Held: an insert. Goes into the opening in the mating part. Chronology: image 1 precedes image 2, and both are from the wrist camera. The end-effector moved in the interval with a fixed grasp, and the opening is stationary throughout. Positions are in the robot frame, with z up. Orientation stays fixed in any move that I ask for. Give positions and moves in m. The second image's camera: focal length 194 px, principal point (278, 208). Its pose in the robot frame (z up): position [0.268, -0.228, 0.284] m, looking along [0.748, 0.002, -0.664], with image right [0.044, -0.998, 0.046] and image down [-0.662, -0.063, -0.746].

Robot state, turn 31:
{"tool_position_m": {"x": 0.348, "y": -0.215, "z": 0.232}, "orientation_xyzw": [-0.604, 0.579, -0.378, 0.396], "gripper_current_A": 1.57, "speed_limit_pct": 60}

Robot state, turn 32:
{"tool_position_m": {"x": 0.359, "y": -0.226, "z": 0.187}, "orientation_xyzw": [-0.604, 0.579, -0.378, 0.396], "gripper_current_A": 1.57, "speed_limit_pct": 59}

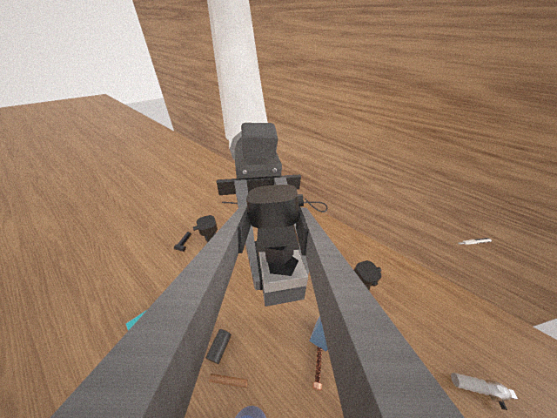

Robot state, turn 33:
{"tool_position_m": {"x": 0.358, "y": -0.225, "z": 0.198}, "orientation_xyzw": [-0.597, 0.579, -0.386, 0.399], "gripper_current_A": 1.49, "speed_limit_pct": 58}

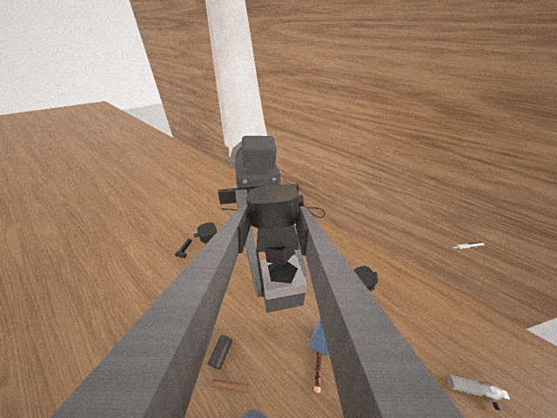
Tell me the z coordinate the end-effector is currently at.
0.198 m

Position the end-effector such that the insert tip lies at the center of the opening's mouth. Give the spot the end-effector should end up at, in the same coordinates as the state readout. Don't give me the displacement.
{"x": 0.354, "y": -0.228, "z": 0.186}

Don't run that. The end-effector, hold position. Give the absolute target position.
{"x": 0.358, "y": -0.225, "z": 0.198}

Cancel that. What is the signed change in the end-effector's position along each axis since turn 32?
{"x": -0.001, "y": 0.001, "z": 0.011}

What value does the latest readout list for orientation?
[-0.597, 0.579, -0.386, 0.399]
